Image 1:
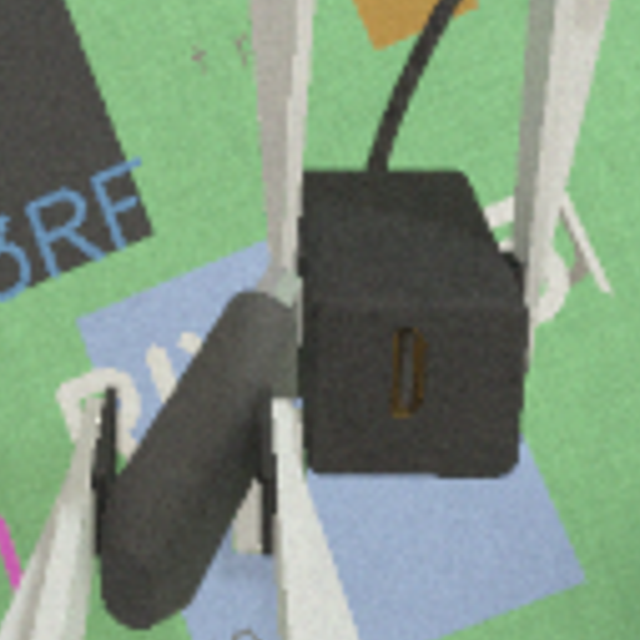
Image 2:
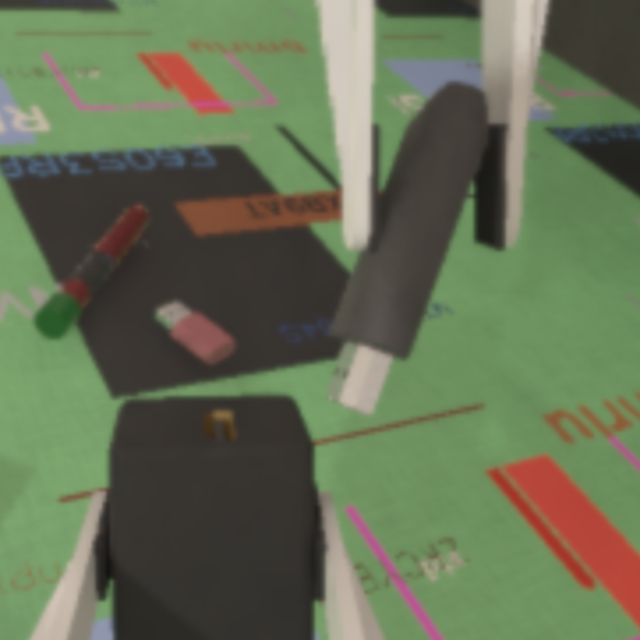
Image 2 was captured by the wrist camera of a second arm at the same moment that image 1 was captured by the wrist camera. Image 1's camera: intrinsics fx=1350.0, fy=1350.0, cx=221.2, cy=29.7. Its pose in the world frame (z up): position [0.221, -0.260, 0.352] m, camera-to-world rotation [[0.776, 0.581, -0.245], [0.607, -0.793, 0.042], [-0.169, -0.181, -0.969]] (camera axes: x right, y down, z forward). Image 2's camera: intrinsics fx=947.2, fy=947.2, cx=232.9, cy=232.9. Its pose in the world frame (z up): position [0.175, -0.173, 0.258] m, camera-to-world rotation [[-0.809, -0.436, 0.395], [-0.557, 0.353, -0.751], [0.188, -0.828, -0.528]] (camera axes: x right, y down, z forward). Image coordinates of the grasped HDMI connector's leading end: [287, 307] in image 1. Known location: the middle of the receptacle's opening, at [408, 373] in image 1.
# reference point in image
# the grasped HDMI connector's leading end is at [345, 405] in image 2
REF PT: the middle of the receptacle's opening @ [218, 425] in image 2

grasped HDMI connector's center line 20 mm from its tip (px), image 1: [231, 404]
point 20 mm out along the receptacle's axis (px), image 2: [217, 301]
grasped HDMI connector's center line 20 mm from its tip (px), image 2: [392, 277]
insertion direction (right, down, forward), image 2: [0.01, 0.99, 0.11]
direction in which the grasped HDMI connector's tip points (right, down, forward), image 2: [-0.36, 0.93, -0.11]
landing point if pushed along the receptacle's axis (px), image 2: [345, 451]
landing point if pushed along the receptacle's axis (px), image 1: [285, 283]
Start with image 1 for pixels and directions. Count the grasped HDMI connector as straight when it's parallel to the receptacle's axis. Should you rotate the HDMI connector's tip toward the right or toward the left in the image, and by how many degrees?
Toward the left, 24.0°
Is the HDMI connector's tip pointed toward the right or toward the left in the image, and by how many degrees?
Toward the right, 24.0°
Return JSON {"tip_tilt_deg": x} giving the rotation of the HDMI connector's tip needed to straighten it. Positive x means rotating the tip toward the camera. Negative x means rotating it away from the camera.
{"tip_tilt_deg": -7.1}
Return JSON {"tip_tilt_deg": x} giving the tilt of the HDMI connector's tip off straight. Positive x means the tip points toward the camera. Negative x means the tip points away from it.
{"tip_tilt_deg": 7.1}
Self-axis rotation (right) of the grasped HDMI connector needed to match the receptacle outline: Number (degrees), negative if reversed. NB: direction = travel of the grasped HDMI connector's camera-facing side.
+0.2
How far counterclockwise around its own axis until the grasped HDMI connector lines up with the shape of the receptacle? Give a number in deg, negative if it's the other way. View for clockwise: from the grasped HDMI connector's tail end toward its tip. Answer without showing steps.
-0.2
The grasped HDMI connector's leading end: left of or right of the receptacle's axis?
left
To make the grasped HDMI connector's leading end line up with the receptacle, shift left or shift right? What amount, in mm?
15 mm right
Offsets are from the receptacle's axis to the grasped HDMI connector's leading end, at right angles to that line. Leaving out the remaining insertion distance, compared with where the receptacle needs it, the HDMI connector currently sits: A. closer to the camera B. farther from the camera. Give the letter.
A
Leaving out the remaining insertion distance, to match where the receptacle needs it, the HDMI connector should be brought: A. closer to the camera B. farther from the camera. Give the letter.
B
